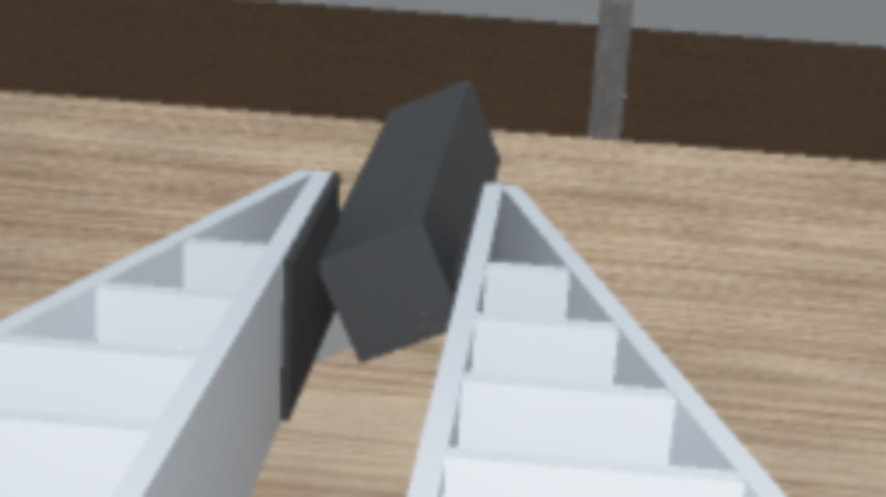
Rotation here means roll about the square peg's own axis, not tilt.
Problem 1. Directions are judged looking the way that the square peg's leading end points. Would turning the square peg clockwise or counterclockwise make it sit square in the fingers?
Clockwise

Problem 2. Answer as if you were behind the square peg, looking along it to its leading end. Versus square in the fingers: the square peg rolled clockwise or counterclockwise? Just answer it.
Counterclockwise

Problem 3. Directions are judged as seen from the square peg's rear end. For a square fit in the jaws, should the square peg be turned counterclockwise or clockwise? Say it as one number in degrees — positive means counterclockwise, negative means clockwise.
-25

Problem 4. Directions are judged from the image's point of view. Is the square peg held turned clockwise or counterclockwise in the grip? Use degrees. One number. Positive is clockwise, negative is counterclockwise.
-25
